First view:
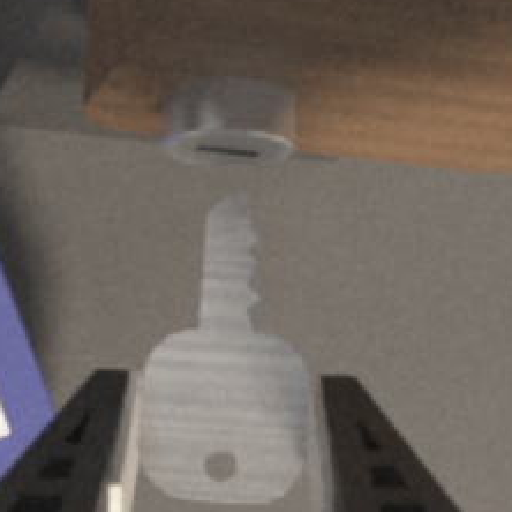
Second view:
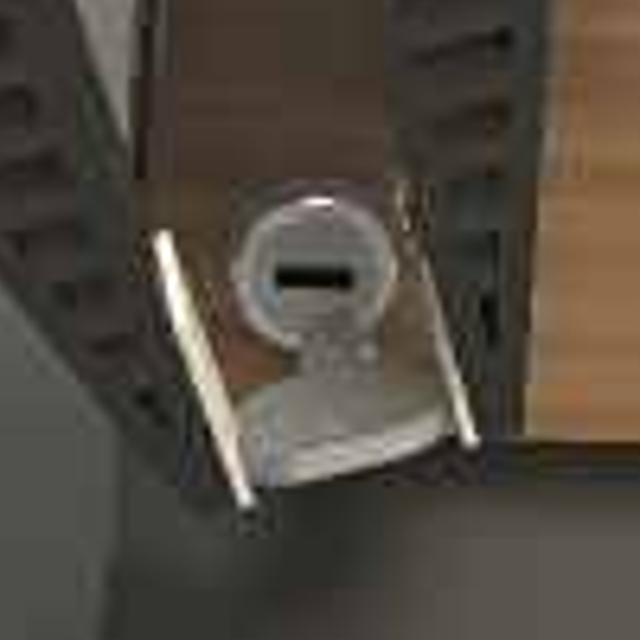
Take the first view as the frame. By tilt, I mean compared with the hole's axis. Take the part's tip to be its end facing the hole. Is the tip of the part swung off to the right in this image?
Yes.
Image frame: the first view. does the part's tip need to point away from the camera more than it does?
no
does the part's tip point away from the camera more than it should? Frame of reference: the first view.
yes
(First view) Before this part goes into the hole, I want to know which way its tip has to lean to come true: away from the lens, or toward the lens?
Toward the lens
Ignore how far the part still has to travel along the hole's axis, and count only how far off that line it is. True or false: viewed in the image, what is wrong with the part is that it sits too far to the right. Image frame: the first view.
True
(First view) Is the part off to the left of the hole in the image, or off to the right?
It's off to the right.
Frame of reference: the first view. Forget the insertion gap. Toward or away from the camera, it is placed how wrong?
Too far away from the camera
